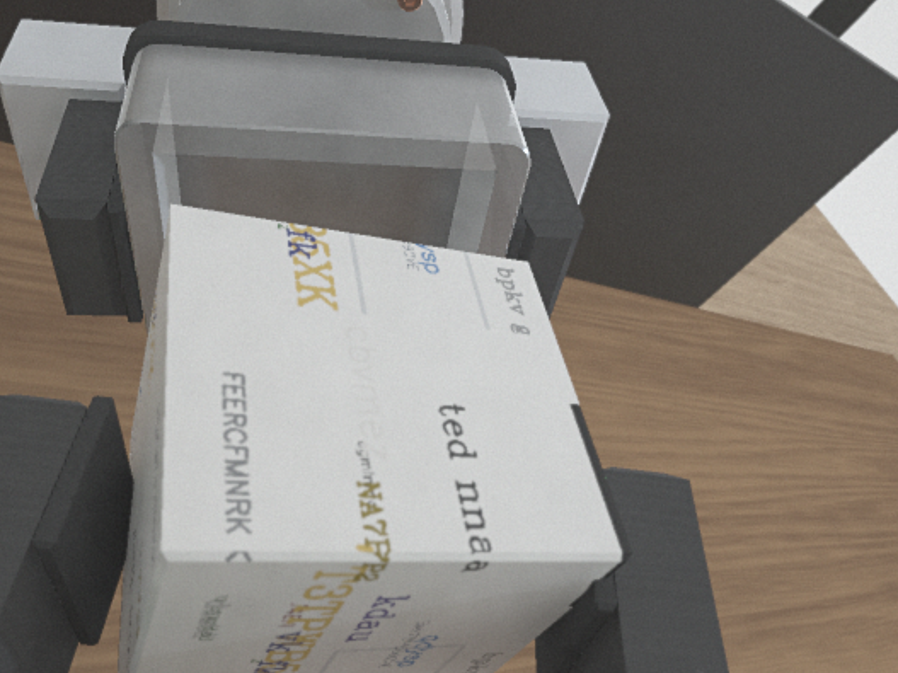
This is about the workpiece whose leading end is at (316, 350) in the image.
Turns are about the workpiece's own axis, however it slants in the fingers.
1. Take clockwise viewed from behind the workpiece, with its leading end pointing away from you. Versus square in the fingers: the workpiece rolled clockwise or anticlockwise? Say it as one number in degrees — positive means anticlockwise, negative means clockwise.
-13.3
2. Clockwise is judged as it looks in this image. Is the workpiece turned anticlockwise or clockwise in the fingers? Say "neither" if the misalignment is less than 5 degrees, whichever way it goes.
Clockwise
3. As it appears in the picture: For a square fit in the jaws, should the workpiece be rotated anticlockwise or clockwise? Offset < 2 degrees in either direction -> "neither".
Anticlockwise
